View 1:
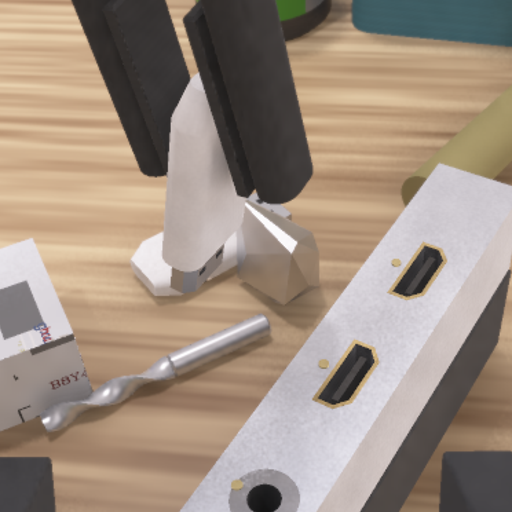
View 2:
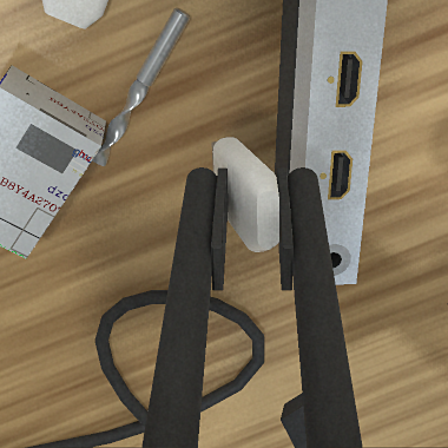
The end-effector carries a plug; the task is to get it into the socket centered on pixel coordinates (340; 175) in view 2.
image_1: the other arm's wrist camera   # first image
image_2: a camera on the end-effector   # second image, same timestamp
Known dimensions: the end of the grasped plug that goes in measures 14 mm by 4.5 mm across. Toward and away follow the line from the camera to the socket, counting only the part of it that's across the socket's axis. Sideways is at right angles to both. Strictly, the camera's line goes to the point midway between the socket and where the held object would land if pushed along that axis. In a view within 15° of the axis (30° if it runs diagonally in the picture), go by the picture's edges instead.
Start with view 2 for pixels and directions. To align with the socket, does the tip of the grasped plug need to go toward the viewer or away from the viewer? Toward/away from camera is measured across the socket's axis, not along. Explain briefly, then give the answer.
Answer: View 2: tip at (220, 164), socket at (340, 175)
View 1: tip at (199, 272), socket at (349, 375)
Let g be the gap along the axis, d the offset away from view 2's camera, and s the offset to the right in view 2
s ≈ -31.6 mm
In view 2 it looks -19.6 mm out along the axis: 0.47 g + 0.87 d + 0.14 s = -19.6
In view 1 it looks 20.1 mm out along the axis: 0.62 g - 0.78 d - 0.08 s = 20.1
Solving: g = 3.8 mm, d = -19.5 mm
Answer: Away

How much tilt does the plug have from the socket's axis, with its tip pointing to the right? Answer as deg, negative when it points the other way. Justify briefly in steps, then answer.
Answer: Tip at (220, 164)
30 mm back along its center line: (249, 198)
If it were straight, that would be at (229, 212)
The difference has a component of 23.4 px to the right
At about 4.03 px/mm, that's 23.4 / 4.03 = 5.8 mm
Its rear end leans asin(5.8 / 30) = 11° that way, so its tip points to the left
Answer: -11

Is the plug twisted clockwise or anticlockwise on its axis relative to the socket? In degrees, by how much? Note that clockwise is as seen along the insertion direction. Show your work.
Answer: Across its tip, its midline runs from (212, 165) to (227, 163)
Matched to the socket, that would run from (212, 165) to (227, 164)
So it's rolled about 2° anticlockwise
Answer: Anticlockwise, 2°

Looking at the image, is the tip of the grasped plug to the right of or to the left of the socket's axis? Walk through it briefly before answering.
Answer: Tip at (220, 164), socket at (340, 175)
Gap along the axis ≈ 3.9 mm
Pushed straight in, it lands at (219, 159)
Its miss has a component of 106.9 px to the left
Scale that way ≈ 3.38 px/mm
Offset = 106.9 / 3.38 = 31.6 mm
Answer: Left

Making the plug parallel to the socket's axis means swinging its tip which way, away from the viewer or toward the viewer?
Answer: Toward

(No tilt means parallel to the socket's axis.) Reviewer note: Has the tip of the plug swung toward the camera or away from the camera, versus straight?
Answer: The tip has swung 3° away from the camera.
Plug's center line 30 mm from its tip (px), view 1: (213, 149)
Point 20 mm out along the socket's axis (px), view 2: (357, 204)
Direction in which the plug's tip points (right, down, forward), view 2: [-0.28, -0.31, 0.91]
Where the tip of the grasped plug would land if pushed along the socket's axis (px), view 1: (201, 286)

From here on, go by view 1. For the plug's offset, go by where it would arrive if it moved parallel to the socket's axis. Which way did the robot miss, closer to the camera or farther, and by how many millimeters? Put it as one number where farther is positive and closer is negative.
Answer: +26.0 mm
